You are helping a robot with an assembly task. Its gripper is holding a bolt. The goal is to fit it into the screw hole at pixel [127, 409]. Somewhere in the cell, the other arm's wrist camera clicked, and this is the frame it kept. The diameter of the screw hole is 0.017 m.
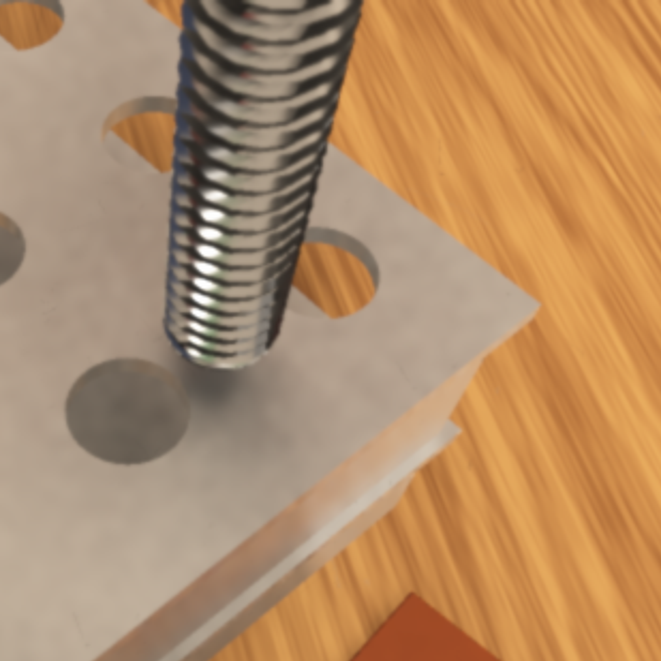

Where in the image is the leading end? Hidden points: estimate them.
(220, 322)
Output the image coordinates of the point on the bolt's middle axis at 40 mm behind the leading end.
(257, 86)
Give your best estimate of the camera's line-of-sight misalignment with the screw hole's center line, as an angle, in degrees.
32°
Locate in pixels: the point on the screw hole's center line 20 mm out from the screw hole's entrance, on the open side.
(130, 318)
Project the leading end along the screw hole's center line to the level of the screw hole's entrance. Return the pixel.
(215, 348)
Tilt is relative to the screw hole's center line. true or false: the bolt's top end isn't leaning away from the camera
true
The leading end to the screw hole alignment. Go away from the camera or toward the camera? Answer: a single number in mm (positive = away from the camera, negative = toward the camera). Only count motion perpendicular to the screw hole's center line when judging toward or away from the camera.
-11.3
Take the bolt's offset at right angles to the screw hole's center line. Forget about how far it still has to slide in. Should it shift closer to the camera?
Yes
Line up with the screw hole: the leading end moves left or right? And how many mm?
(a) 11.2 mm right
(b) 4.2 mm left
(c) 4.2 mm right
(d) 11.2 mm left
d
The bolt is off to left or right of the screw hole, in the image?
Right
